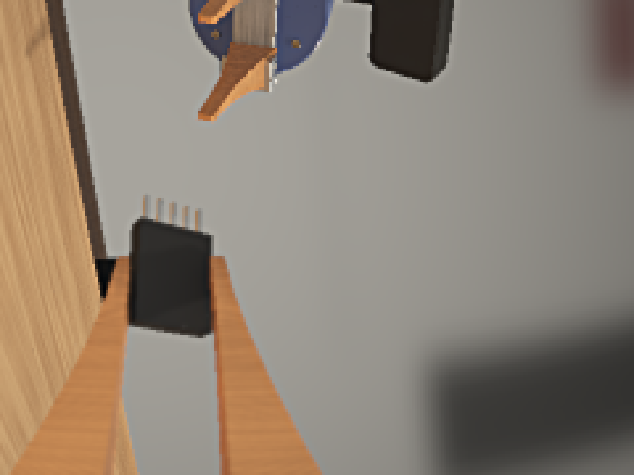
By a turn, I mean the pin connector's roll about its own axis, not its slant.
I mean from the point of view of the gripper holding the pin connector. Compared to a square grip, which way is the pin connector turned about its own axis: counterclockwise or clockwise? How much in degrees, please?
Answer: clockwise, 29.6°
